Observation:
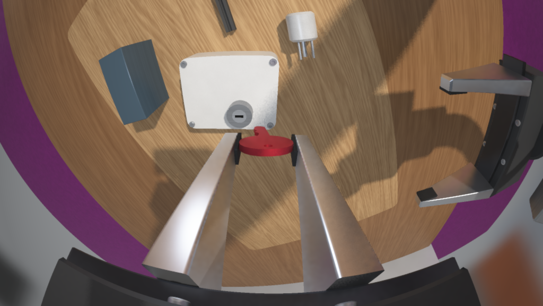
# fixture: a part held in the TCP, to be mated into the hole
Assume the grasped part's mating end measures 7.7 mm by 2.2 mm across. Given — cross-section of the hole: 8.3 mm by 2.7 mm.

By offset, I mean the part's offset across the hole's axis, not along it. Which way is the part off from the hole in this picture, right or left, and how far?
Right, 16.9 mm
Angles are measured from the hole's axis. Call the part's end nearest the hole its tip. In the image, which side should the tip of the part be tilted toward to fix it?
Right
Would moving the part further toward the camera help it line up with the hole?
No
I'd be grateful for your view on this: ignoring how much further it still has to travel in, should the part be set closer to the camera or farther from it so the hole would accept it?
farther
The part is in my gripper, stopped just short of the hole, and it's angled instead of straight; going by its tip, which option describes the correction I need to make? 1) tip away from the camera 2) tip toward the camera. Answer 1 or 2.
2
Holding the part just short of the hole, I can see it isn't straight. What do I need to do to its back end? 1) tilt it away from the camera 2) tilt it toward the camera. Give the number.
1
